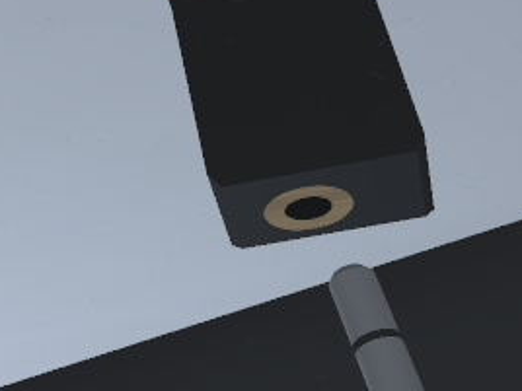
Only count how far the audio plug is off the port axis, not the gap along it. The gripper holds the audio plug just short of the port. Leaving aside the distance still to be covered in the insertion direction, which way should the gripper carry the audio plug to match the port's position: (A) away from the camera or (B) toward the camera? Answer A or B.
A
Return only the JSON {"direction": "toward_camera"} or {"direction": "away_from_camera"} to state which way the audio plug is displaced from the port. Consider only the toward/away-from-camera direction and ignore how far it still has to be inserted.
{"direction": "toward_camera"}
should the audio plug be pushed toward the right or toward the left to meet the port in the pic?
toward the left
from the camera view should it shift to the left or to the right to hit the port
to the left
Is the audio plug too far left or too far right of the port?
right
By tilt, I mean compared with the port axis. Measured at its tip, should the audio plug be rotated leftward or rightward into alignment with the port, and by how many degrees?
Rightward, 6°
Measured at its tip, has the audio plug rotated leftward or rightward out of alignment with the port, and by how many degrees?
Leftward, 6°
